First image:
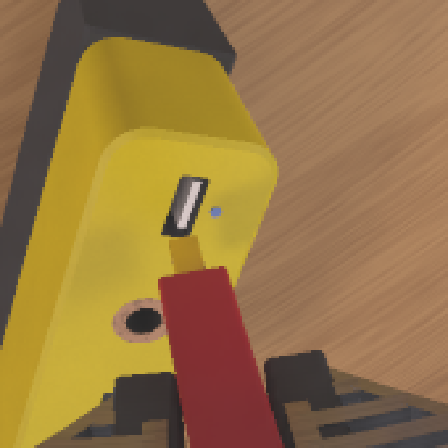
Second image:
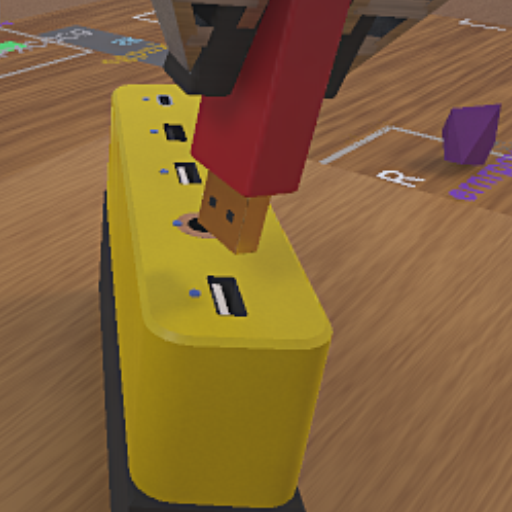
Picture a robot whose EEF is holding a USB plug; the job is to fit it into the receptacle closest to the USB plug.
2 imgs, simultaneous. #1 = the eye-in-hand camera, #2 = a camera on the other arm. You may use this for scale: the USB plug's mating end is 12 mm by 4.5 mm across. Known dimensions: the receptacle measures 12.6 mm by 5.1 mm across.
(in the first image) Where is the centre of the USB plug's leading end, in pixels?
x=186, y=265
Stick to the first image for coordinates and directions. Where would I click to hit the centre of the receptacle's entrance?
x=185, y=207
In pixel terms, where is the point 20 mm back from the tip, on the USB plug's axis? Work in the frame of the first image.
x=207, y=348
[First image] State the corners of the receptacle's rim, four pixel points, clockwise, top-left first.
x=181, y=174, x=210, y=178, x=189, y=238, x=160, y=235
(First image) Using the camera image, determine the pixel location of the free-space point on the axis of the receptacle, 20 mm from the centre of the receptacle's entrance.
x=214, y=284
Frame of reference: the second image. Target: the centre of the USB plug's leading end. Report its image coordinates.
x=225, y=236
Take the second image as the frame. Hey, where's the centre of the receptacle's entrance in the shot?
x=226, y=295
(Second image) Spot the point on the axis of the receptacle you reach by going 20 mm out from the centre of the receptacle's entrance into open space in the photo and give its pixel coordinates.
x=242, y=189
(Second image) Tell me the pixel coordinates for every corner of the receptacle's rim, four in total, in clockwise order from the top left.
x=205, y=275, x=234, y=276, x=248, y=316, x=217, y=315
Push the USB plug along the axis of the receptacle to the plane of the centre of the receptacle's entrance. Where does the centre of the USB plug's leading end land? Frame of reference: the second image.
x=220, y=277
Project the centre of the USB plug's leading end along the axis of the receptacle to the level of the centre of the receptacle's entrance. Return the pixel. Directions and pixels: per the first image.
x=176, y=234
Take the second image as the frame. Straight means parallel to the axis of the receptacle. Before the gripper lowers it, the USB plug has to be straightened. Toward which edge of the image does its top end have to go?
Left
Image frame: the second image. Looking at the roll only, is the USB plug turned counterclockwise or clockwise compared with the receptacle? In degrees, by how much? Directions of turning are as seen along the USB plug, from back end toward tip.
23° counterclockwise
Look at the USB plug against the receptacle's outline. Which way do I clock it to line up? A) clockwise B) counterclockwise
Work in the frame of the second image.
A
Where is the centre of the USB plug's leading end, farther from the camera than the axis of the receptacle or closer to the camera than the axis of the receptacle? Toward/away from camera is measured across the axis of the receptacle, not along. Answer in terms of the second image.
Farther
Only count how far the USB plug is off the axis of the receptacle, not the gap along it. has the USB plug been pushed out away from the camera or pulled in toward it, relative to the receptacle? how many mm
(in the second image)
pushed out away from the camera, 6 mm
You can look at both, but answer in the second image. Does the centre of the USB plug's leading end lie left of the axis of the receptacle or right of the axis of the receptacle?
Left
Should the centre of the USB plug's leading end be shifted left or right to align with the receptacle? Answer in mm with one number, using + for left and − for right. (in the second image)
-1
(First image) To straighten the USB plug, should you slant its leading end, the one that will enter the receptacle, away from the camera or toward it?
toward
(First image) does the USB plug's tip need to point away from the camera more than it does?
no
